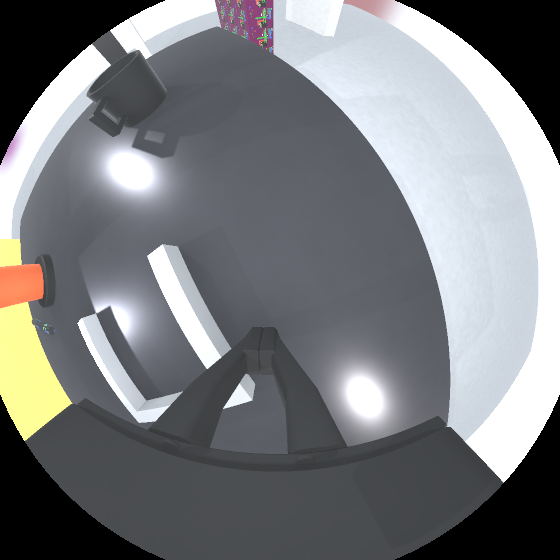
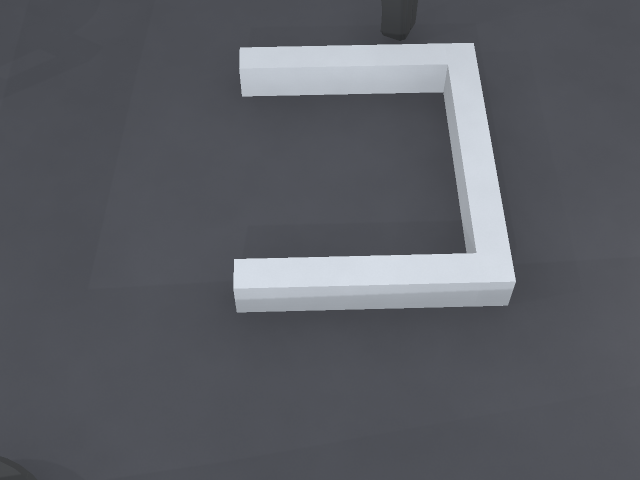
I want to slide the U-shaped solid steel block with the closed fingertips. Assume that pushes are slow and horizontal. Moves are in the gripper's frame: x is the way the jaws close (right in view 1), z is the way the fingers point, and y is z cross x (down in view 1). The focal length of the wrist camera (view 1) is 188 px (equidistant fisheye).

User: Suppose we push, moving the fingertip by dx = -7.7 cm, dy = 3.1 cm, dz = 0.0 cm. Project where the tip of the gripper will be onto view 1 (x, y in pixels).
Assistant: [181, 362]

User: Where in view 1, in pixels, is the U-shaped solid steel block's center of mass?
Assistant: [156, 372]

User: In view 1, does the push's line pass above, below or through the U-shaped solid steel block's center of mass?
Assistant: Through it

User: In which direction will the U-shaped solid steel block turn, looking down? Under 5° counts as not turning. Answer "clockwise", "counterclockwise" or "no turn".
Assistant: no turn
